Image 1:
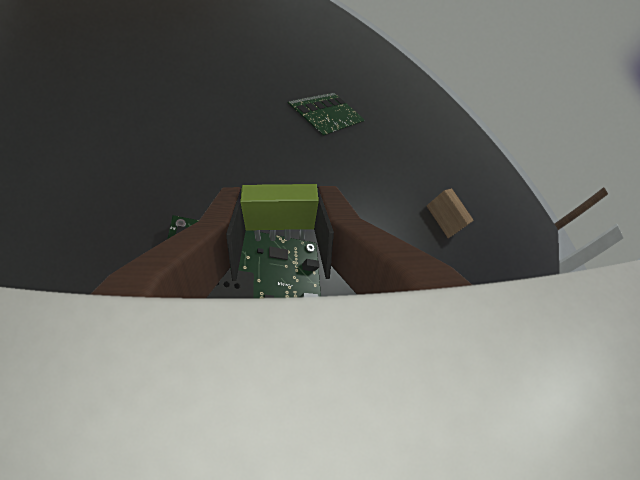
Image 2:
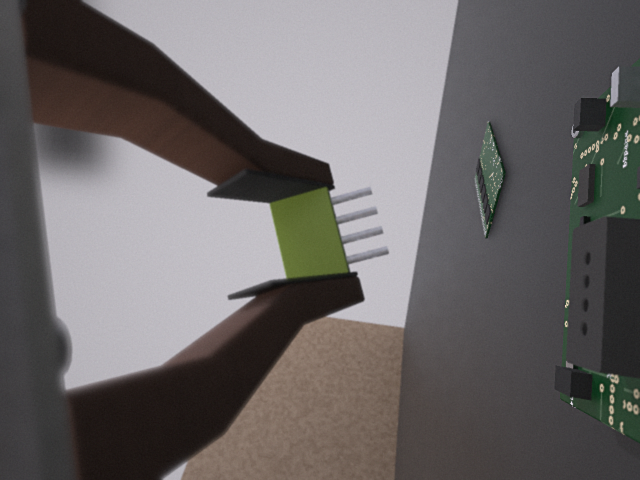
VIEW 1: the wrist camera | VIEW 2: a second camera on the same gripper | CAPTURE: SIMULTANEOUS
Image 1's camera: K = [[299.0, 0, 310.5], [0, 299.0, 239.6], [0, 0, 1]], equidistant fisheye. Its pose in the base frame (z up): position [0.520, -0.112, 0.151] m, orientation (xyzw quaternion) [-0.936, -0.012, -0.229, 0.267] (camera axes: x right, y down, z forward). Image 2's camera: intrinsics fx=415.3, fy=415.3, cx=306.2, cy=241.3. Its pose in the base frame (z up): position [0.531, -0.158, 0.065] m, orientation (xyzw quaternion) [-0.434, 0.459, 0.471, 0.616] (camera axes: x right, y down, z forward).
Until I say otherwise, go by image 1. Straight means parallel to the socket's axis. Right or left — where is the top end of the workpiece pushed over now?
It is pushed over to the left.

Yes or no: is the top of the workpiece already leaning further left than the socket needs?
yes

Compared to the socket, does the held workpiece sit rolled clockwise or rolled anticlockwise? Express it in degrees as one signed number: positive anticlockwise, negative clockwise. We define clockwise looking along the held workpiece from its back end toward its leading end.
0
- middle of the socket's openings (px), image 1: (221, 283)
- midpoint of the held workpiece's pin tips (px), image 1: (280, 238)
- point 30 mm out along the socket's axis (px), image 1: (235, 253)
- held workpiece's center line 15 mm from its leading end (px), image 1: (279, 213)
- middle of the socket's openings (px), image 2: (585, 293)
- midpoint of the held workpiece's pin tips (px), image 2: (379, 219)
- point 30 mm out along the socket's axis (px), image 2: (440, 276)
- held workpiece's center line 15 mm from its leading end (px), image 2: (319, 235)
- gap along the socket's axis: 45 mm
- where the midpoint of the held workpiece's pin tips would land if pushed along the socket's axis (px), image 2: (587, 238)
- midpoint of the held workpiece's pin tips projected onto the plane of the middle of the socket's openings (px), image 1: (246, 286)
